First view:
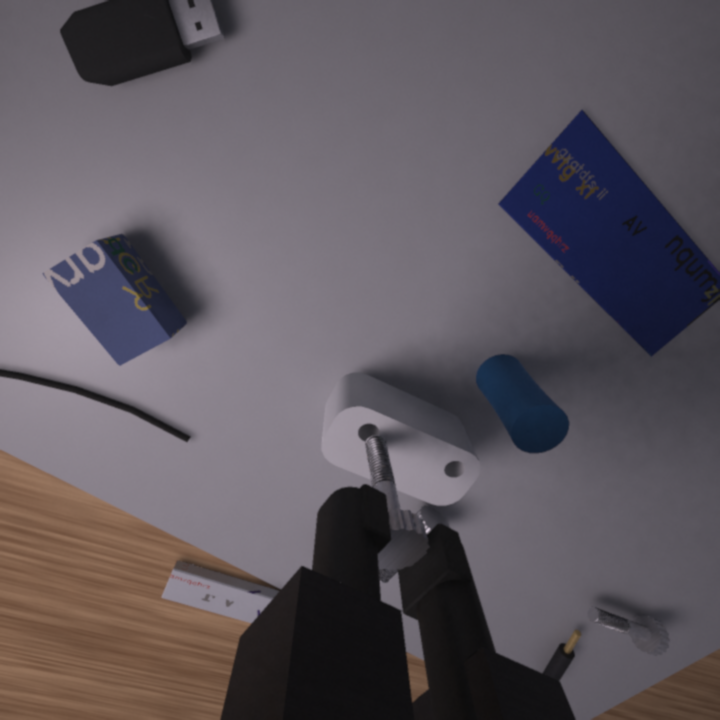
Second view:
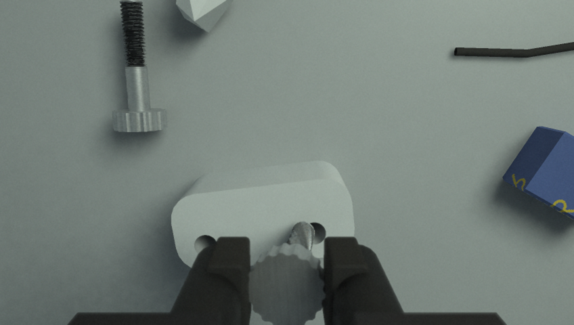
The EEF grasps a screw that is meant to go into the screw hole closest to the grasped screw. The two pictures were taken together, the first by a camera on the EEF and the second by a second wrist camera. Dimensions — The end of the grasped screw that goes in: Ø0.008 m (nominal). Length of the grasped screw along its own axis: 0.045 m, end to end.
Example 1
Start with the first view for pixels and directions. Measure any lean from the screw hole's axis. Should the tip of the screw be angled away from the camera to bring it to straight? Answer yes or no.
yes
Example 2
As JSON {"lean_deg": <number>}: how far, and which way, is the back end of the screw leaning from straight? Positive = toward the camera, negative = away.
{"lean_deg": -8}
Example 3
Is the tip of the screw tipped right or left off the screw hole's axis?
Left
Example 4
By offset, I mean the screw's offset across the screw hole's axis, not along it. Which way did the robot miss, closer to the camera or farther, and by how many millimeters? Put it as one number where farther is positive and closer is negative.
+3.3 mm
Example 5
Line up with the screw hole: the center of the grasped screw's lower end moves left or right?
Left
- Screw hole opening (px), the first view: (368, 432)
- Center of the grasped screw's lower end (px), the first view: (375, 442)
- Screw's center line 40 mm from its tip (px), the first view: (393, 535)
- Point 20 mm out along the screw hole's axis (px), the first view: (371, 466)
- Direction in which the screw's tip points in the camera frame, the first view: [-0.09, -0.54, 0.84]
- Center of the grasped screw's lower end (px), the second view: (303, 232)
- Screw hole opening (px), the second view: (314, 233)
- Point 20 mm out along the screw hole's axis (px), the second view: (318, 258)
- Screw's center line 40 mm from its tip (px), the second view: (287, 282)
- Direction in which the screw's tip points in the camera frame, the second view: [0.14, -0.15, 0.98]
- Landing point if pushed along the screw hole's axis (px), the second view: (303, 230)
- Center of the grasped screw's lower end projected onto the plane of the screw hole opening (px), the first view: (375, 439)
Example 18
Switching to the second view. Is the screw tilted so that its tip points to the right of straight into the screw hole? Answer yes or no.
yes
